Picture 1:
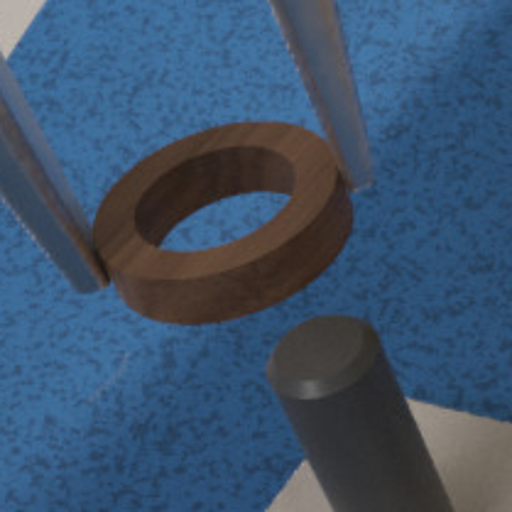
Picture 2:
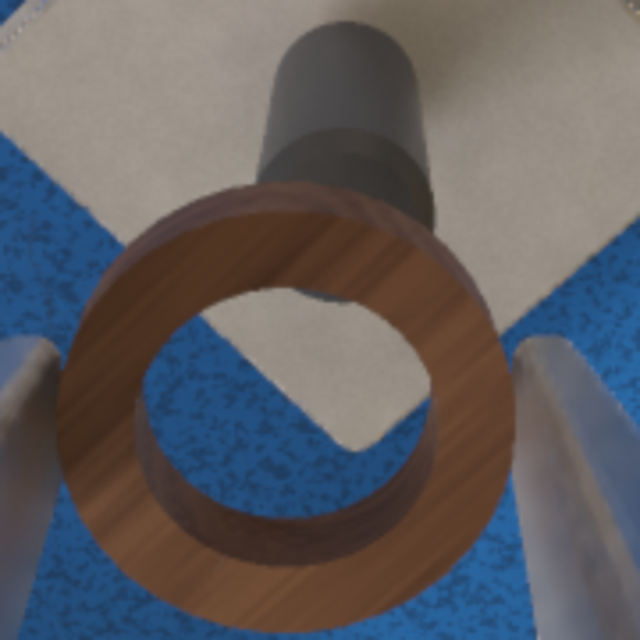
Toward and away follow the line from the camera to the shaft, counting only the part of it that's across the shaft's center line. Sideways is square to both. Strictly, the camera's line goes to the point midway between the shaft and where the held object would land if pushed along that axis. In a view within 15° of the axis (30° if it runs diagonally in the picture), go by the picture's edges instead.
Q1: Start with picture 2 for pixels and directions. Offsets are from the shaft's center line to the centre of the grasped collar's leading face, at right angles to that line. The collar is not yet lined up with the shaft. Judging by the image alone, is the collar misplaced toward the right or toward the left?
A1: Toward the left
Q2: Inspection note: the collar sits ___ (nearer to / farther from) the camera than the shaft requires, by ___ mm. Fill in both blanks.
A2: Farther from, 5.4 mm
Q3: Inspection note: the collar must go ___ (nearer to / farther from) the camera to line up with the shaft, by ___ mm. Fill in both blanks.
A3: Nearer to, 5.4 mm
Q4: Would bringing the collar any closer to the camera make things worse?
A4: No
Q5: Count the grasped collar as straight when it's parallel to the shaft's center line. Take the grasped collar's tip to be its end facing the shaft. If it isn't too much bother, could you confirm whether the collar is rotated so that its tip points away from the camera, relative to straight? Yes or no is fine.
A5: Yes
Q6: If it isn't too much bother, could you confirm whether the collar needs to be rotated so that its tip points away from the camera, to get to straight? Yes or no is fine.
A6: No
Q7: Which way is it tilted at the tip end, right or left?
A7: left
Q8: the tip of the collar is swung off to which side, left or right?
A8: left
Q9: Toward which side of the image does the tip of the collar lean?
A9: Left
